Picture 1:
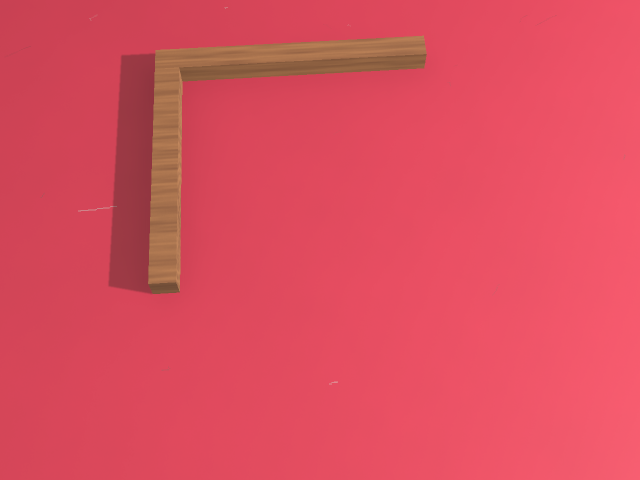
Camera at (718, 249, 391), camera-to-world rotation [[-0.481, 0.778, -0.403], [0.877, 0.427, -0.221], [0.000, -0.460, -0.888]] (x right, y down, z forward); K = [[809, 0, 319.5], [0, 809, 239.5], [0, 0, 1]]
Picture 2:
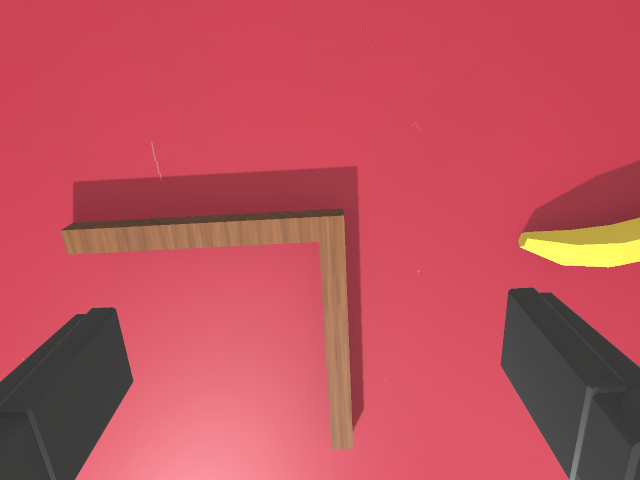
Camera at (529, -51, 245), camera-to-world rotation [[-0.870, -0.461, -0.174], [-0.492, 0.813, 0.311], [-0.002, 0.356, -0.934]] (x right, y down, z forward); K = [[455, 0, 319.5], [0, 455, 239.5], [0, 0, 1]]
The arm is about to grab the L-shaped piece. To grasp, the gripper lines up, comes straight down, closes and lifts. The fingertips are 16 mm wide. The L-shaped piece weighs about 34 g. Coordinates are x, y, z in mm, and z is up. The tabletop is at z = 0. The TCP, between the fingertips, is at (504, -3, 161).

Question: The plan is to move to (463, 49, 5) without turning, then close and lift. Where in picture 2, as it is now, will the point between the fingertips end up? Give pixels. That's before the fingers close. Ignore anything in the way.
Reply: (334, 285)

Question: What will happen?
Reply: It's held firmly, and lifts cleanly.
